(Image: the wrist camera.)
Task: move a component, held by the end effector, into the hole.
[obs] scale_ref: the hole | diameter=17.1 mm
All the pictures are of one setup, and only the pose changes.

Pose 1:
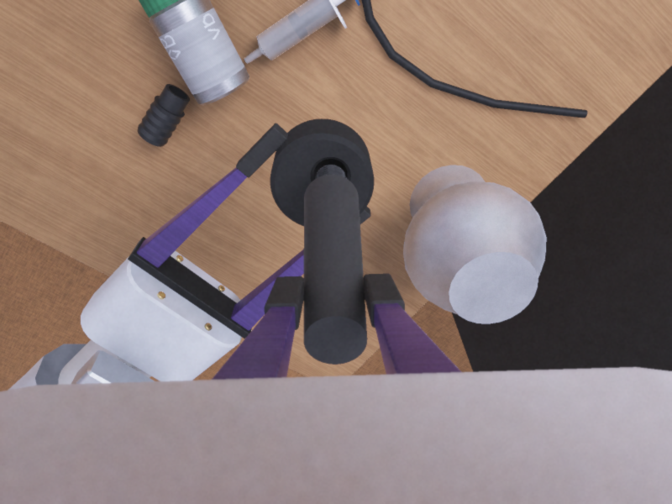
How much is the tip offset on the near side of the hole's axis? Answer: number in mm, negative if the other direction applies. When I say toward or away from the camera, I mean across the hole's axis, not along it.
0.0

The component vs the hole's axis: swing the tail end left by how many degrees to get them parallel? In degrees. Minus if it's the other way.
0

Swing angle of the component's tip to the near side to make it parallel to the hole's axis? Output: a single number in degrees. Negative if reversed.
0

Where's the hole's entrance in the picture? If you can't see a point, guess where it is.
(330,176)

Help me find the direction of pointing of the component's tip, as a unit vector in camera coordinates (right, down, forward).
[-0.02, -0.53, 0.85]

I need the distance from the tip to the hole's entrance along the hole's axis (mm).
3.5 mm

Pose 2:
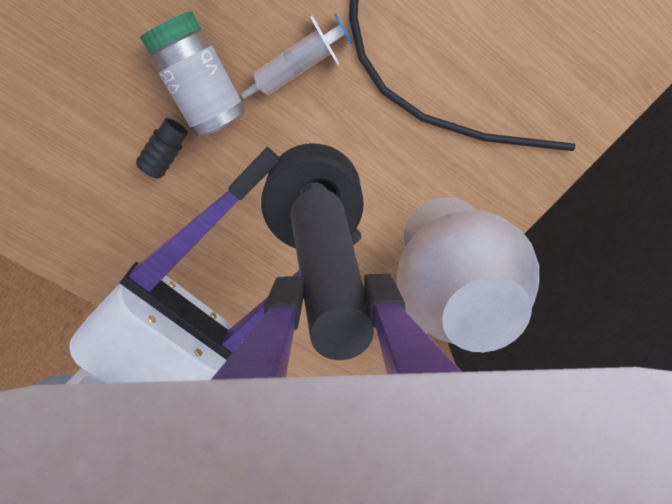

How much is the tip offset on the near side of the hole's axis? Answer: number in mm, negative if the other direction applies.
1.1

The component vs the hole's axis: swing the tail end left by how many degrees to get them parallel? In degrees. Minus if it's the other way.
5

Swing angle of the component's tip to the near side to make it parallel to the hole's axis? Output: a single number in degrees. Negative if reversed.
1

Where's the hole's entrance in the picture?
(320,197)

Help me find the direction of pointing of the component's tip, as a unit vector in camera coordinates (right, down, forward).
[-0.10, -0.44, 0.89]

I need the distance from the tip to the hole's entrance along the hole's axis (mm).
2.9 mm
